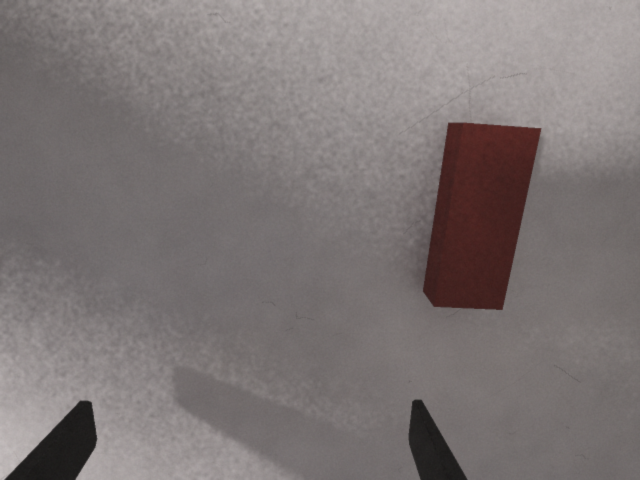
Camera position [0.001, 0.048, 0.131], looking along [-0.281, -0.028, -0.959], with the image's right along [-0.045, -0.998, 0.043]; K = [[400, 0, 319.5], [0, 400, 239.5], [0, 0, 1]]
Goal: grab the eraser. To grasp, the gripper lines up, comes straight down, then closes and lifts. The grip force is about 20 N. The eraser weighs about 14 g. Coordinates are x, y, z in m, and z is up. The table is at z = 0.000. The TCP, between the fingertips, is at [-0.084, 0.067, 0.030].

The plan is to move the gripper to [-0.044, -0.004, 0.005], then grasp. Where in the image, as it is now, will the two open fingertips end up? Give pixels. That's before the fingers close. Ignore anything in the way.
[323, 254] and [597, 258]

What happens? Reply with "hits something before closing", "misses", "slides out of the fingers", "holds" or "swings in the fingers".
holds

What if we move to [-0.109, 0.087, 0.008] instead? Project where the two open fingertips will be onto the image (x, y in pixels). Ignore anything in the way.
[83, 438] and [341, 436]
